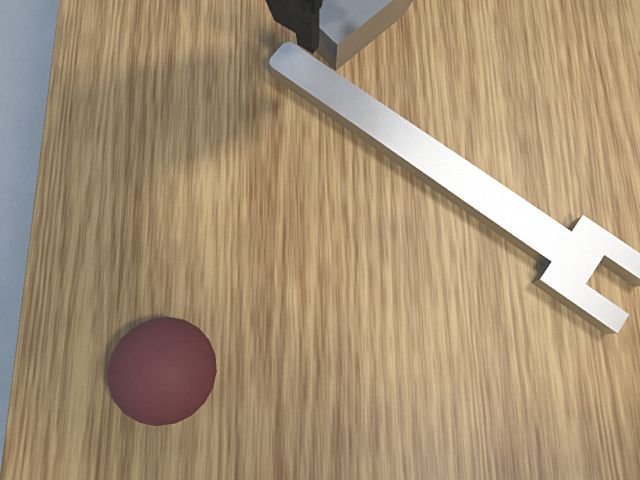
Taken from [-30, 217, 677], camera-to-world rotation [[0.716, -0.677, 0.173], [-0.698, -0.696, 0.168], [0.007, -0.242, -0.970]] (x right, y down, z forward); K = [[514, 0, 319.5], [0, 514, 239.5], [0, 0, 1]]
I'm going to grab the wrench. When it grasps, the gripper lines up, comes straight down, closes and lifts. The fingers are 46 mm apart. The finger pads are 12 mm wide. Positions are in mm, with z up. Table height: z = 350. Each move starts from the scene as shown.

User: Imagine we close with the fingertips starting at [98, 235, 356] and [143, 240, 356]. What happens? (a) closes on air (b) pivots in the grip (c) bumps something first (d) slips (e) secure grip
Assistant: e

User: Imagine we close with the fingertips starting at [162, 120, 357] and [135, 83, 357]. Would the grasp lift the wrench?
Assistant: No

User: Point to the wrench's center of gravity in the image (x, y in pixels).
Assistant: [460, 182]

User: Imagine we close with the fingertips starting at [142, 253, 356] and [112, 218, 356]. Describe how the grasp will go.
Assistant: A finger hits the wrench on the way in.

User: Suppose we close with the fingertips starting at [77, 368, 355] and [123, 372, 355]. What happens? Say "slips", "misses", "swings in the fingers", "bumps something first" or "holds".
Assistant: bumps something first

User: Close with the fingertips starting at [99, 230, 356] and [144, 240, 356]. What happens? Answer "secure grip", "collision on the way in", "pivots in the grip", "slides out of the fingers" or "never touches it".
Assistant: slides out of the fingers

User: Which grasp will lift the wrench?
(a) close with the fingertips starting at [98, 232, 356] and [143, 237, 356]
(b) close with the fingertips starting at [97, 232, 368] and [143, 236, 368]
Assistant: (a)
